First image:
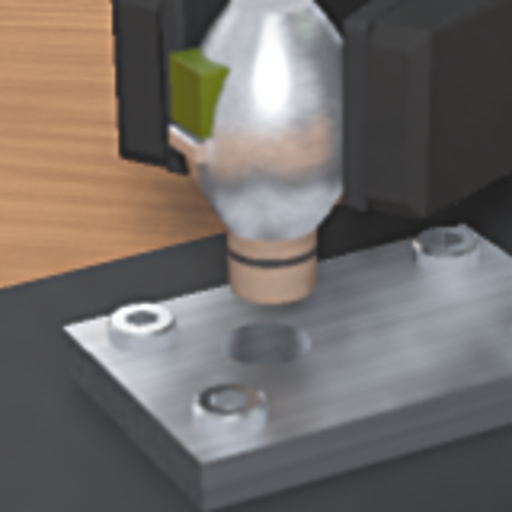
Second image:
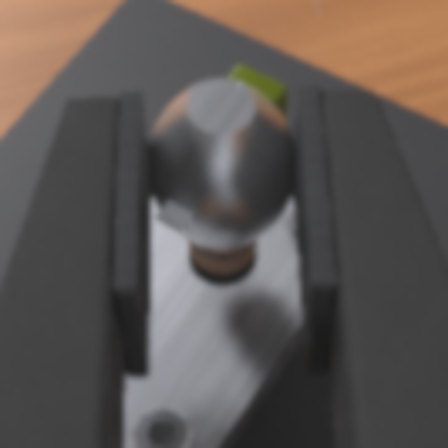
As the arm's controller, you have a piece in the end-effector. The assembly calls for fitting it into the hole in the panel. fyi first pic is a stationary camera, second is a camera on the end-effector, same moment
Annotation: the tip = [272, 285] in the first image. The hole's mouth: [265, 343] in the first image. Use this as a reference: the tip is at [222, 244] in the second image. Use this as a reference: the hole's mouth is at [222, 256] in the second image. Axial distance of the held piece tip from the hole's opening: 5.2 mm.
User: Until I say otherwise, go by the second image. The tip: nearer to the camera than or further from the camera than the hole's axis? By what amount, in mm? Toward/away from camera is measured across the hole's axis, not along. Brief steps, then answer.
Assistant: The second image: tip at [222, 244], hole at [222, 256]
The first image: tip at [272, 285], hole at [265, 343]
Let g be the gap along the axis, d the offset away from the second image's camera, and s the offset to the right in the second image
s ≈ 0.0 mm
In the second image it looks 1.4 mm out along the axis: 0.53 g + 0.85 d = 1.4
In the first image it looks 5.3 mm out along the axis: 0.88 g - 0.41 d + 0.23 s = 5.3
Solving: g = 5.3 mm, d = -1.6 mm
=> Nearer, 1.6 mm
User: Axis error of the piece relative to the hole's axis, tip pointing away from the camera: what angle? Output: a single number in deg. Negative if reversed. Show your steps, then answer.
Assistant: If it were straight, the piece would be seen about 33° from end-on
It's seen about 31° from end-on
Its tail end leans 33 - 31 = 2° nearer to the camera, so its tip points further from the camera
=> 2
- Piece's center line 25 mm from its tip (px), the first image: [271, 20]
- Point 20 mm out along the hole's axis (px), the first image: [262, 141]
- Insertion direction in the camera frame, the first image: [0.06, 0.84, 0.54]
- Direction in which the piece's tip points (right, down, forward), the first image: [0.05, 0.86, 0.51]
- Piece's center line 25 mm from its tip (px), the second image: [221, 115]
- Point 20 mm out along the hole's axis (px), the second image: [219, 157]
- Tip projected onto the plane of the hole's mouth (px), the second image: [223, 268]
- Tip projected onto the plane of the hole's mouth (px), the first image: [273, 336]
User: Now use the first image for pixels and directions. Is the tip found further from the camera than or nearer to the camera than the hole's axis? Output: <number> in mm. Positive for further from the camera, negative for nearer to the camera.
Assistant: 1.4
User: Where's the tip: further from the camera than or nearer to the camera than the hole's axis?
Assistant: Further
